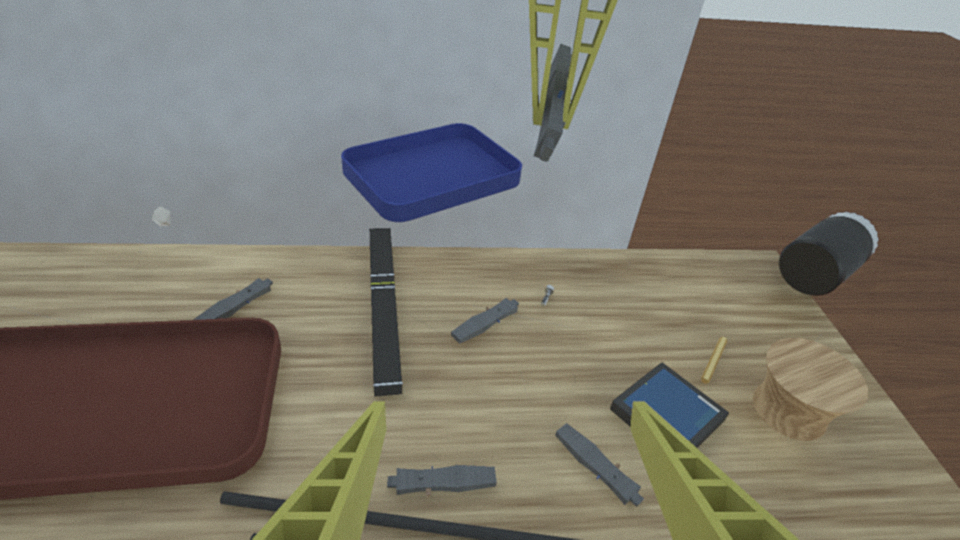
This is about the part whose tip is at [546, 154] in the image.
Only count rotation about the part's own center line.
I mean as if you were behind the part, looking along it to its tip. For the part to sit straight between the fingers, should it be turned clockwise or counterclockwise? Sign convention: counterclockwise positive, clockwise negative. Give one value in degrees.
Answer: -13.6
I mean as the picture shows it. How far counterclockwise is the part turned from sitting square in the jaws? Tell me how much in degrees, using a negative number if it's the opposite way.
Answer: -13.6
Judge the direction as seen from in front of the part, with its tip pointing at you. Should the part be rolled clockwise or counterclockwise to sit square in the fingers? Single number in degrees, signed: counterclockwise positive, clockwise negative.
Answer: +13.6
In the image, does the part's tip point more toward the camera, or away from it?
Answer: Toward
